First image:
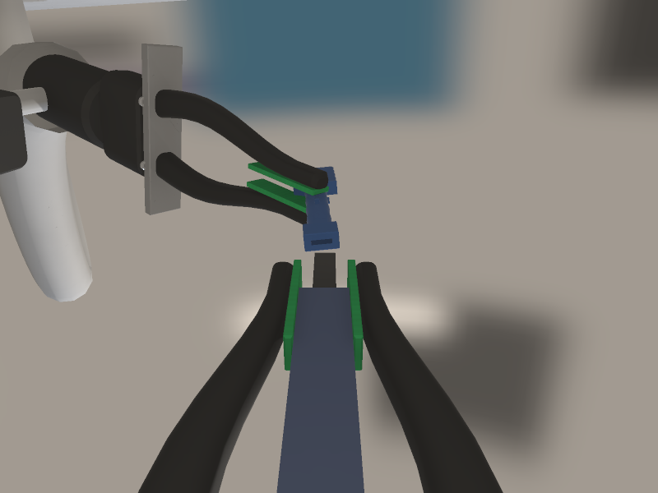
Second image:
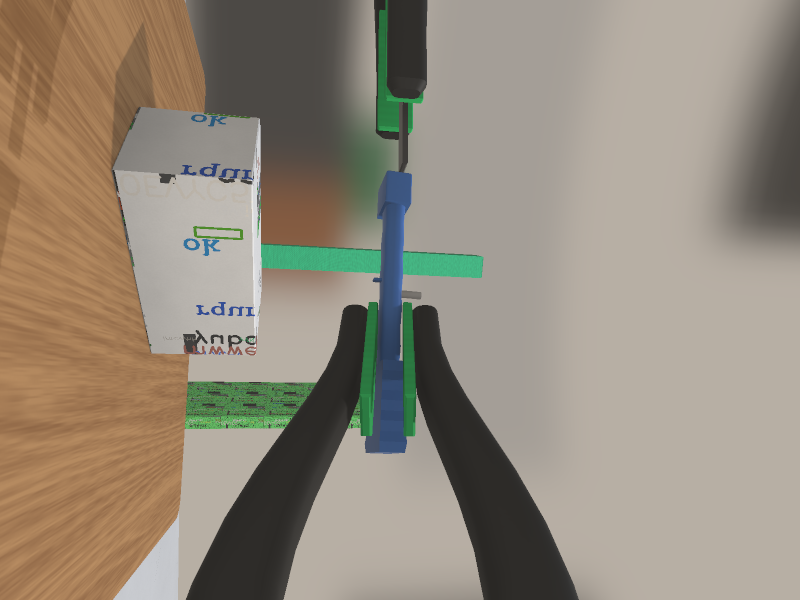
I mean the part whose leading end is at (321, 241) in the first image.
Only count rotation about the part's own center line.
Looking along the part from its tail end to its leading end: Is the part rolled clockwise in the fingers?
yes
